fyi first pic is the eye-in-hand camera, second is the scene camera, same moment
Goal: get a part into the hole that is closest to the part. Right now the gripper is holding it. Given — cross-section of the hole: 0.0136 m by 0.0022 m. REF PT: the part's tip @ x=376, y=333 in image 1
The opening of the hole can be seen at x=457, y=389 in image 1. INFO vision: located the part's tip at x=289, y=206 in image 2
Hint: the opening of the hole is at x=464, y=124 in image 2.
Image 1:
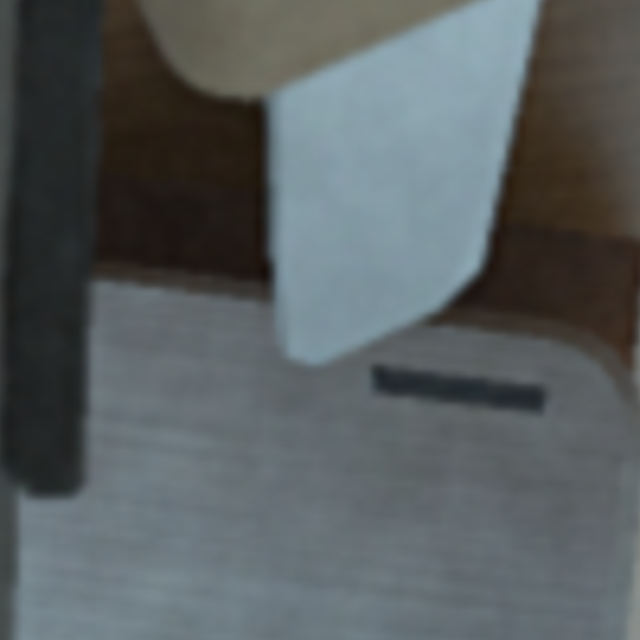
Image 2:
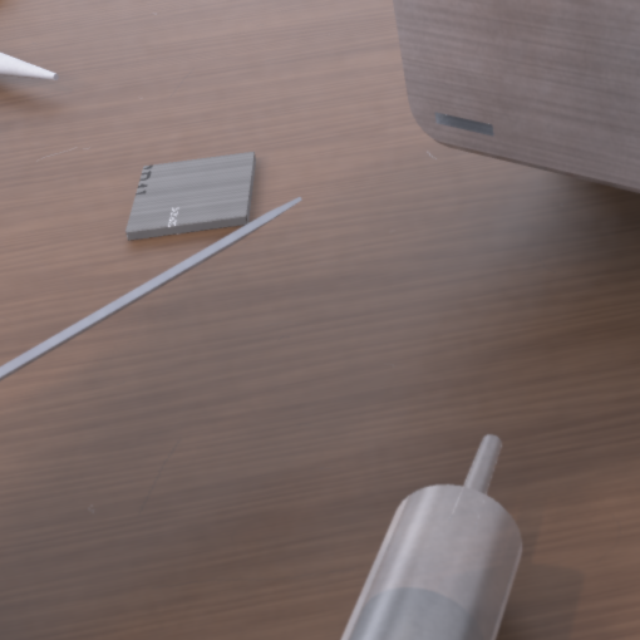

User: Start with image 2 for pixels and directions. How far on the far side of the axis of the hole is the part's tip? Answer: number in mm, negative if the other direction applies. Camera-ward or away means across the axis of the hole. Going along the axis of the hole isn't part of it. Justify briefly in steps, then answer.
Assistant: Tip at x=289, y=206, hole at x=464, y=124
Gap along the axis ≈ 47.0 mm
Pushed straight in, it lands at x=479, y=98
Its miss has a component of 26.0 px to the near side
Scale that way ≈ 3.83 px/mm
Offset = 26.0 / 3.83 = 6.8 mm
Answer: -6.8
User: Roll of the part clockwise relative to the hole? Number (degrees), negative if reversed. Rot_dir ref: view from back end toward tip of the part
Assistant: -33
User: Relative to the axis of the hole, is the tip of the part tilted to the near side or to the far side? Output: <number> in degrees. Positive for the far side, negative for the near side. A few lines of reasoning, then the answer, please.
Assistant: If it were straight, the part would be seen about 55° from end-on
It's seen about 58° from end-on
Its back end leans 58 - 55 = 3° to the far side, so its tip points to the near side
Answer: -3
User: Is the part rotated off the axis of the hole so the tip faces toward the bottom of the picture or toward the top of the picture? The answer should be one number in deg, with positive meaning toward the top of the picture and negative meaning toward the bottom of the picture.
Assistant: 0
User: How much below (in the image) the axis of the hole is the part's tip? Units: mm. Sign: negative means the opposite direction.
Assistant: -2.6
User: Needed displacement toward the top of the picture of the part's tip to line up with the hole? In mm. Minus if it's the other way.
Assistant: -2.6
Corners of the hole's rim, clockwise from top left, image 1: x=371, y=364, x=548, y=386, x=545, y=414, x=367, y=392
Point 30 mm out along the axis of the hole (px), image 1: x=459, y=308
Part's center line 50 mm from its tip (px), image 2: x=18, y=363
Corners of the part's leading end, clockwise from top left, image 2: x=276, y=212, x=300, y=196, x=302, y=199, x=278, y=215
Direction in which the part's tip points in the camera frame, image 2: [0.62, -0.50, 0.60]
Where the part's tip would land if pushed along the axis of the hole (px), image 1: x=389, y=455
